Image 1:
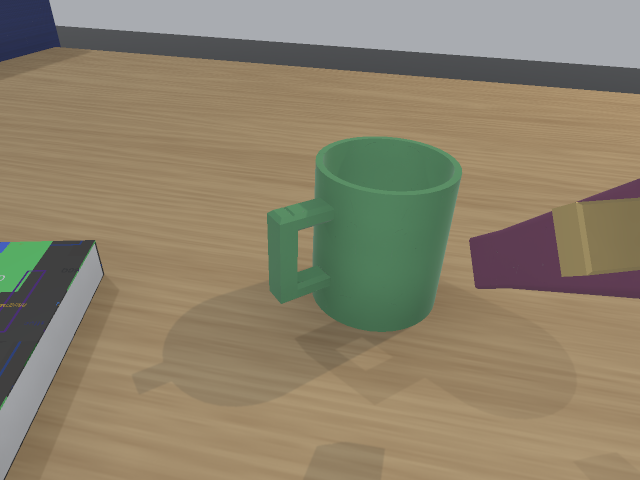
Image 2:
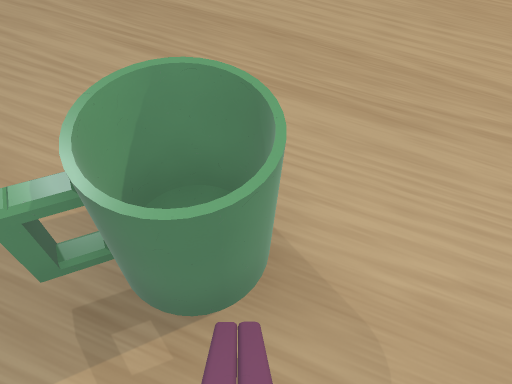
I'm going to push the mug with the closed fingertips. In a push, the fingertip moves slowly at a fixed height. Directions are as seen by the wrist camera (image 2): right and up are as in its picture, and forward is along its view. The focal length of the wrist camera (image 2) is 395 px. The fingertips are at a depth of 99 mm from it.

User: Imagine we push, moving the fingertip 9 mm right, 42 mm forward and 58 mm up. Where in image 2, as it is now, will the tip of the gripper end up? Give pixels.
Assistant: (267, 145)

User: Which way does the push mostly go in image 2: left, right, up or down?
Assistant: up

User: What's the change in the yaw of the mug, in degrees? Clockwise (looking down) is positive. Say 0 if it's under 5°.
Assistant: -33
